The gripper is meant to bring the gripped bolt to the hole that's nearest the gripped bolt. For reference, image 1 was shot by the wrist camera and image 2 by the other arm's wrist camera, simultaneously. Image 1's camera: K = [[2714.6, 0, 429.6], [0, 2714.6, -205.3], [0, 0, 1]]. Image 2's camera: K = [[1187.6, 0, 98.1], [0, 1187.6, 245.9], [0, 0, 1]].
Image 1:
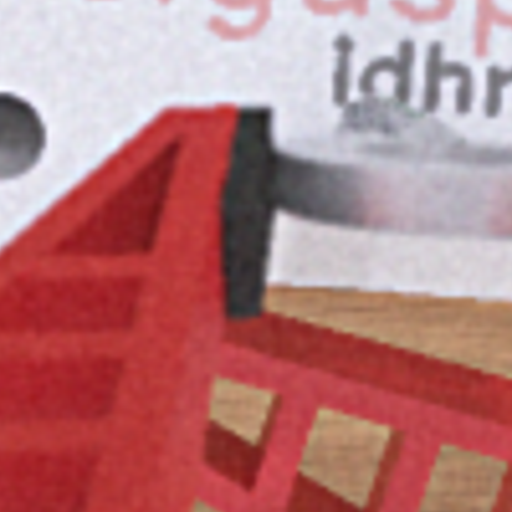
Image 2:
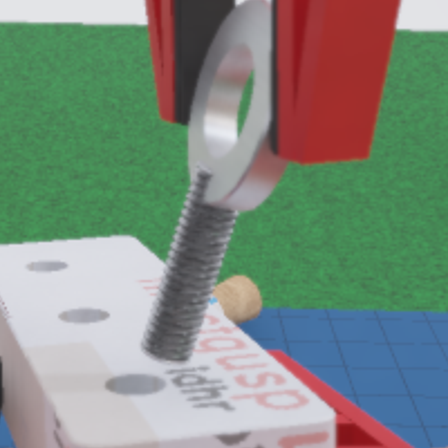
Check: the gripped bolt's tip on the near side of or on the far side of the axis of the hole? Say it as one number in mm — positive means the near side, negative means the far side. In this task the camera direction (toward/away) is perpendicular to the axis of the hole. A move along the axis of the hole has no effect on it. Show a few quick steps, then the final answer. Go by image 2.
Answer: Image 2: leading end at (164, 353), hole at (135, 384)
Image 1: leading end at (375, 133), hole at (375, 163)
Let g be the gap along the axis, d the offset away from image 2's camera, and s the offset to the right in image 2
s ≈ 3.2 mm
In image 2 it looks 3.3 mm out along the axis: 0.94 g + 0.35 d = 3.3
In image 1 it looks -0.1 mm across the axis (right is positive): -0.96 d + 0.28 s = -0.1
Solving: g = 3.1 mm, d = 1.0 mm
So: -1.0
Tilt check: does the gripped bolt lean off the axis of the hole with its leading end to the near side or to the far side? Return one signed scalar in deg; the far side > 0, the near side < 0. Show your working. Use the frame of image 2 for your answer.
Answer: If it were straight, the gripped bolt would be seen about 71° from end-on
It's seen about 67° from end-on
Its tail end leans 71 - 67 = 4° to the near side, so its leading end points to the far side
So: 4
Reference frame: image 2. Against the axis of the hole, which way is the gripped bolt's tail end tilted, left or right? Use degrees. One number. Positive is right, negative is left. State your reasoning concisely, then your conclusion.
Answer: Leading end at (164, 353)
30 mm back along its center line: (248, 93)
If it were straight, that would be at (161, 78)
The difference has a component of 85.5 px right
At about 9.78 px/mm, that's 85.5 / 9.78 = 8.7 mm
Its tail end leans asin(8.7 / 30) = 17° that way, so its leading end points left
So: 17
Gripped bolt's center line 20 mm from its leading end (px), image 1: (425, 167)
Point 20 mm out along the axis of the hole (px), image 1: (369, 276)
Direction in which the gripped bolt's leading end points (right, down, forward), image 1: [-0.18, 0.02, 0.98]
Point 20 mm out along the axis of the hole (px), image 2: (132, 205)
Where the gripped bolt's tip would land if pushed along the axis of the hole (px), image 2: (164, 381)
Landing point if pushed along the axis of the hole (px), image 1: (376, 118)
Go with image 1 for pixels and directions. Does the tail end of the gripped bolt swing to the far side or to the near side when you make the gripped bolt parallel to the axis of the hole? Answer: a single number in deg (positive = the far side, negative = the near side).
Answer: 15
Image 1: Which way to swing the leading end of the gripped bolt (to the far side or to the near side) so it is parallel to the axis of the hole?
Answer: Near side
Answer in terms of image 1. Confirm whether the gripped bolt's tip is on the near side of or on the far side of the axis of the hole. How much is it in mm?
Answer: Near side, 3.4 mm
